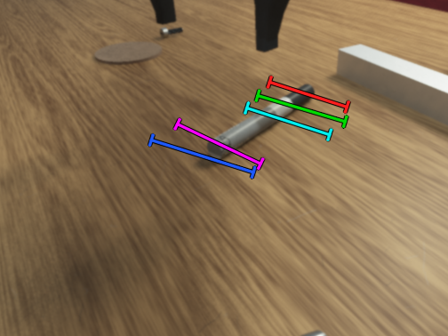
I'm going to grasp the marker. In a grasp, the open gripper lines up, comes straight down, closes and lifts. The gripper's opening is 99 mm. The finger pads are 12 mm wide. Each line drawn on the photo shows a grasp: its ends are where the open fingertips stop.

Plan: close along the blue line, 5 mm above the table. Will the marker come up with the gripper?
No.
